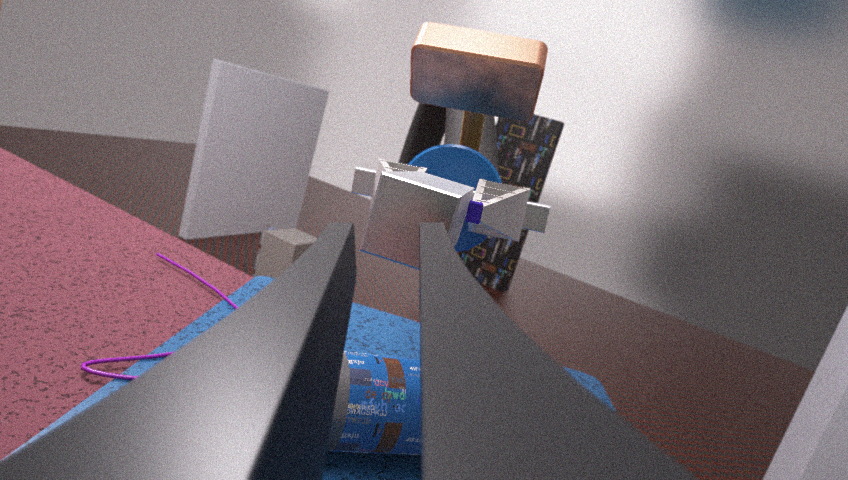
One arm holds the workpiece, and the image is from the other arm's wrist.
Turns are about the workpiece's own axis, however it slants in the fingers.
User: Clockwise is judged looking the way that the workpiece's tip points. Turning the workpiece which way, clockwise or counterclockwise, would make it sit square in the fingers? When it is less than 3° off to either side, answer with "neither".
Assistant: Clockwise
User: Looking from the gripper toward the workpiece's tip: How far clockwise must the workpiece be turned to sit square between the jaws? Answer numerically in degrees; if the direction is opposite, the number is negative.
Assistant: 6
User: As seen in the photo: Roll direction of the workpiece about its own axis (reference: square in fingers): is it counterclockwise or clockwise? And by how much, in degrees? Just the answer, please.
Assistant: Clockwise, 6°
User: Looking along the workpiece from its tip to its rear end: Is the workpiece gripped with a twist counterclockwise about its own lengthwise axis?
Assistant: No
